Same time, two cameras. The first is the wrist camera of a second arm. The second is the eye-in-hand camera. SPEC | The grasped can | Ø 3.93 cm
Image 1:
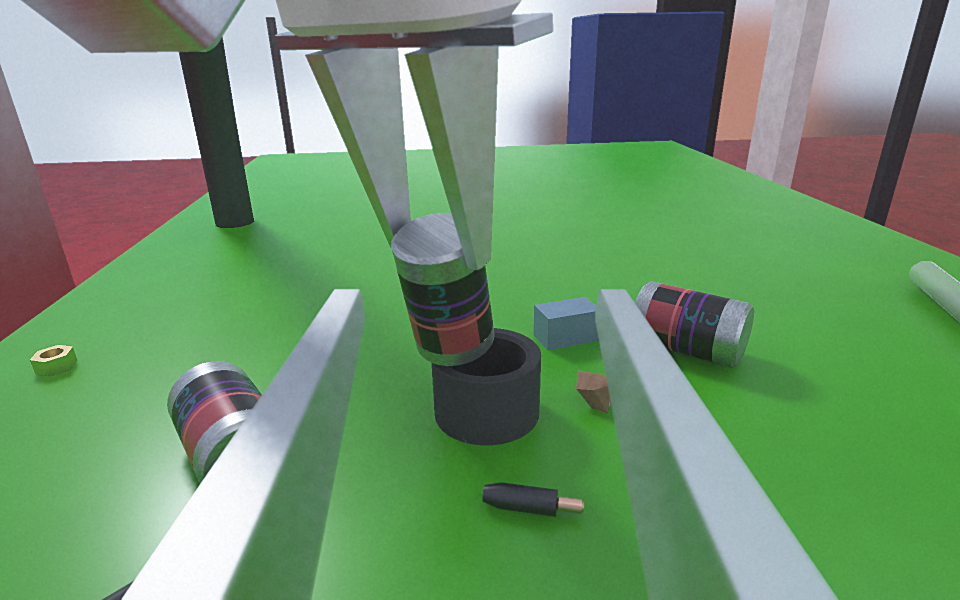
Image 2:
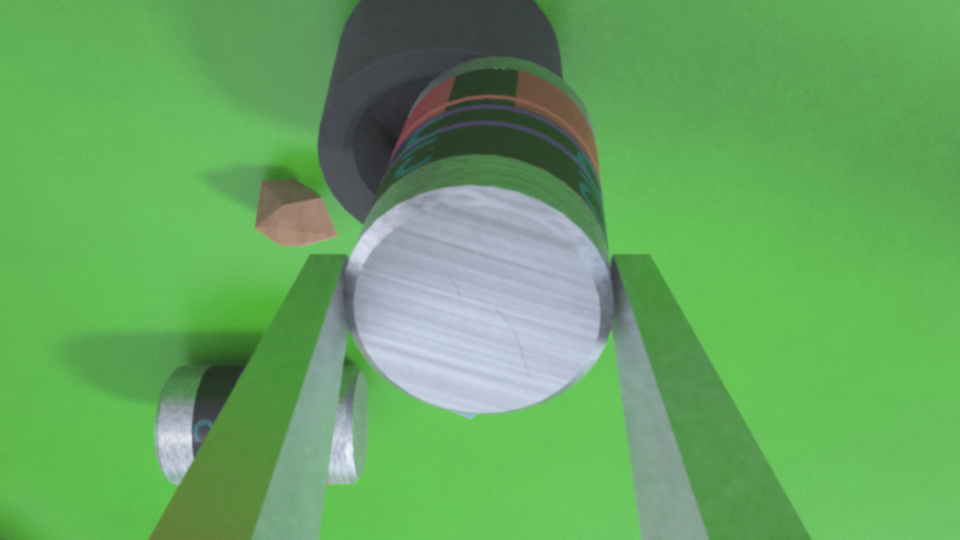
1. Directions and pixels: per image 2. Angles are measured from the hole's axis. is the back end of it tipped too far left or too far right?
left

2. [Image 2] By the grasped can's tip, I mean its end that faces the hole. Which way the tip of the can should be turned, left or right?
It should be turned to the left.

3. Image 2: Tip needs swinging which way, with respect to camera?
Toward the camera.

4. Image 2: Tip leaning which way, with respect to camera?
Away from the camera.

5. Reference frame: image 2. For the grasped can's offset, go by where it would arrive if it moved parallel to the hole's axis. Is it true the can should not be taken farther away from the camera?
No

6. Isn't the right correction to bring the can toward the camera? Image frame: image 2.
No

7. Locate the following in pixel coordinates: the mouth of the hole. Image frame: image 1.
x=486, y=352

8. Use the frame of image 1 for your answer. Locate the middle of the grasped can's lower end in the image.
x=455, y=340

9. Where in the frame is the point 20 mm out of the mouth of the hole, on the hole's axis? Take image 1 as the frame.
x=485, y=317

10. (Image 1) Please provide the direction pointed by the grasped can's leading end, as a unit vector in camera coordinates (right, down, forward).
[0.12, 0.77, 0.62]

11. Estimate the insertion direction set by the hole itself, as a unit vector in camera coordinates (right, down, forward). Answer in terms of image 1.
[0.02, 0.91, 0.42]

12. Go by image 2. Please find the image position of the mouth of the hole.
x=444, y=160

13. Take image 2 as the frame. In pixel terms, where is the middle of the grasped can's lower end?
x=499, y=148

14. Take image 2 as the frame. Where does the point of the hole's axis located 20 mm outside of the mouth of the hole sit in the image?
x=440, y=222

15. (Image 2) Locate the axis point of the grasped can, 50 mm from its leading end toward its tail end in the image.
x=482, y=271

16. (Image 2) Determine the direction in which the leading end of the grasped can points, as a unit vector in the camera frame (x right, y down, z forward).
[0.07, -0.51, 0.86]

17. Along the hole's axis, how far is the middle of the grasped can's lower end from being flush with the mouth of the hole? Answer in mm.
7 mm

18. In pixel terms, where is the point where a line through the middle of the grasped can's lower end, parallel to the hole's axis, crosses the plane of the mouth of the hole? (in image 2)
x=499, y=126

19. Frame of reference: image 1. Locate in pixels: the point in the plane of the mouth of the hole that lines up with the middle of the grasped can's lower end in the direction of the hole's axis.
x=456, y=353

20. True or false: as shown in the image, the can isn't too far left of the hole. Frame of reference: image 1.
False

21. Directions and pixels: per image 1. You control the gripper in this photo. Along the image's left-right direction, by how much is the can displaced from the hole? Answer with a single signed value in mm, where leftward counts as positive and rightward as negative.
+15 mm
